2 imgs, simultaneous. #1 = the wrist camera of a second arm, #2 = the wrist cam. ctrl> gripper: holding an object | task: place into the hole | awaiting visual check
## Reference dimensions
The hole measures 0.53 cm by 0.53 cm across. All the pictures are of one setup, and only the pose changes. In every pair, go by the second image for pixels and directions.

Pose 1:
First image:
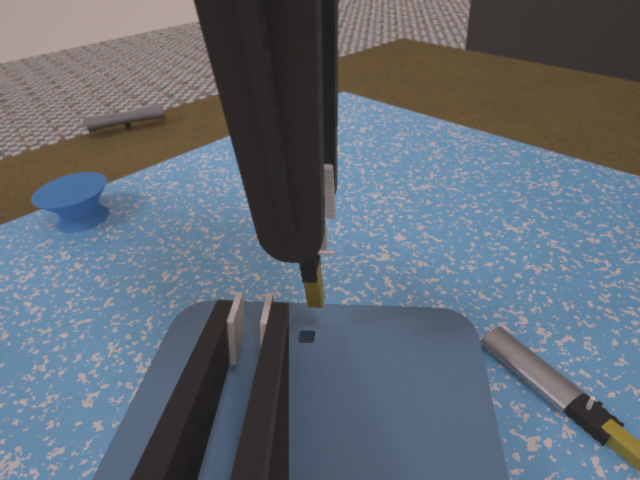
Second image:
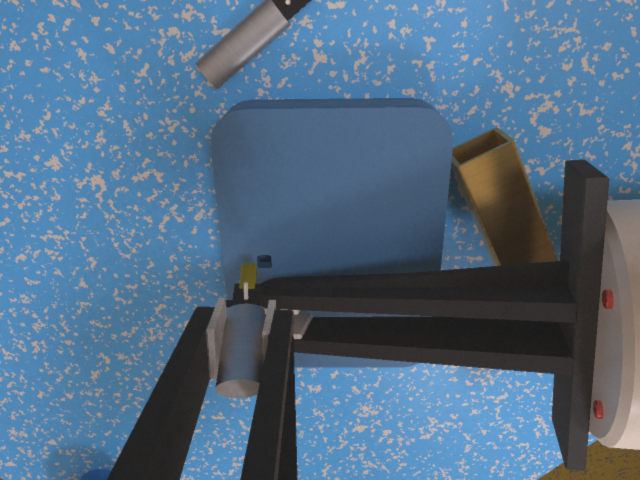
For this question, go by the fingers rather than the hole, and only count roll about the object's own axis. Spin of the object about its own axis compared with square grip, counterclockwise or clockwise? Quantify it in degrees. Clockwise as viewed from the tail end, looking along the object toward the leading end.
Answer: 0°
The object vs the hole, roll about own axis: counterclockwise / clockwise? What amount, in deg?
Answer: 3° clockwise
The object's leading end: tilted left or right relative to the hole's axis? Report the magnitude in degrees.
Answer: 6° left
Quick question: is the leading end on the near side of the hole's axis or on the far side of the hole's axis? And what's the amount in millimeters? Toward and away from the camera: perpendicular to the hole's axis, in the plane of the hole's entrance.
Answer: 2.6 mm to the near side

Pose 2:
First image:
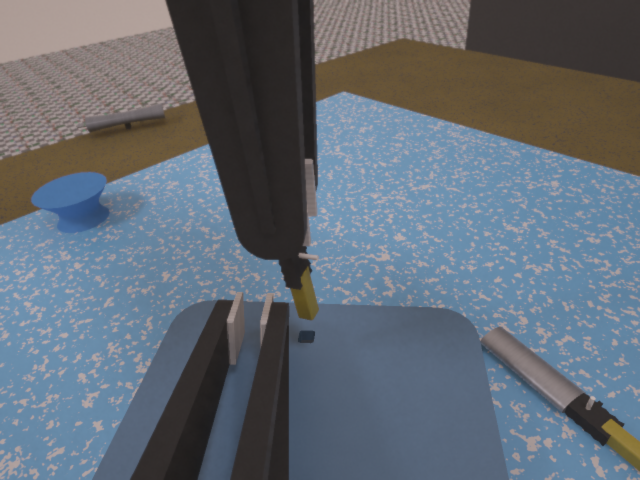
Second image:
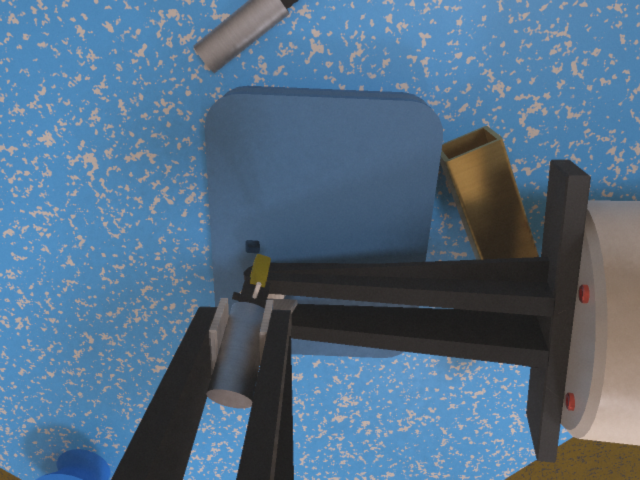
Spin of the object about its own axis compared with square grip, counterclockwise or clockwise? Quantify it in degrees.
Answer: 17° clockwise
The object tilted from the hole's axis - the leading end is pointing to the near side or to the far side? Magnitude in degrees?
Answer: 6° to the near side
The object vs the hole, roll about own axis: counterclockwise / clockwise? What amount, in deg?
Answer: 17° clockwise
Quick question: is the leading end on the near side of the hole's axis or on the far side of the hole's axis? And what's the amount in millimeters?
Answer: 4.5 mm to the near side

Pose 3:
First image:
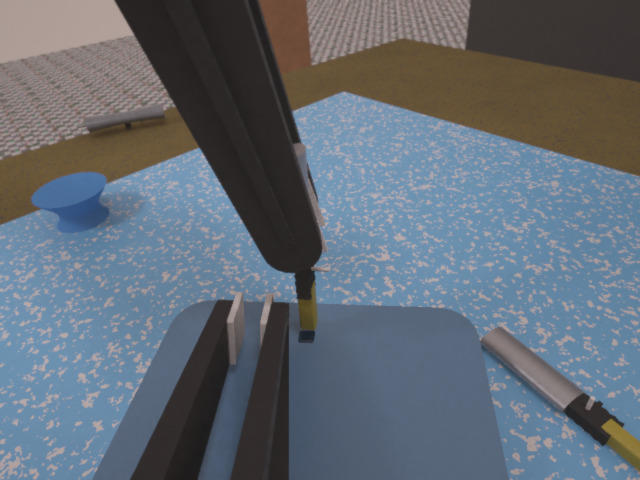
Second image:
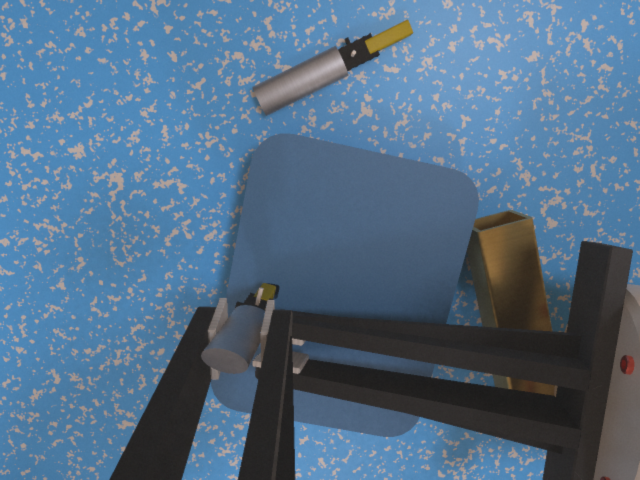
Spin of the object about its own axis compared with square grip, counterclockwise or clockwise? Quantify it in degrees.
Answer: 13° clockwise
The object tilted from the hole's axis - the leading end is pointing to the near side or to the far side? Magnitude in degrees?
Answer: 0°
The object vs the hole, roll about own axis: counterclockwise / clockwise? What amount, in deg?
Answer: 3° clockwise
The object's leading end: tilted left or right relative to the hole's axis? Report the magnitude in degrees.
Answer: 6° right
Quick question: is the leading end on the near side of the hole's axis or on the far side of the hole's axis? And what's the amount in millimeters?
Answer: 1.2 mm to the near side
